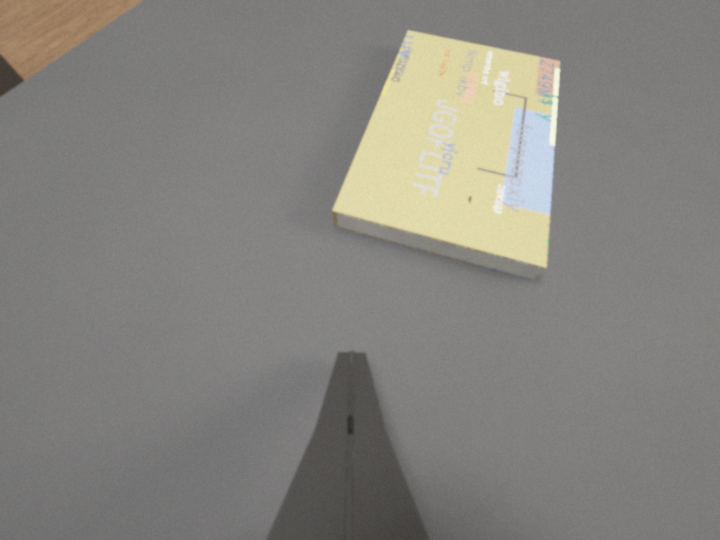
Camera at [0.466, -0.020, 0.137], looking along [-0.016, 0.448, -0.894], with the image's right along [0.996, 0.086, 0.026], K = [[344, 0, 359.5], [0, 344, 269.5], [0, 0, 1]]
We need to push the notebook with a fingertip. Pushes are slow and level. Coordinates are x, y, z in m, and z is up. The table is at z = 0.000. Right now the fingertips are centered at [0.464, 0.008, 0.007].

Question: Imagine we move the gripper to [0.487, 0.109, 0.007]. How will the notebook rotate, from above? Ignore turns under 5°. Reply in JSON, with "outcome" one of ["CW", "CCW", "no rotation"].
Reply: {"outcome": "CW"}

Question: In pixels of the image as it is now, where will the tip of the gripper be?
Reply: [415, 160]

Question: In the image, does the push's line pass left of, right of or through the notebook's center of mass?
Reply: Left of it
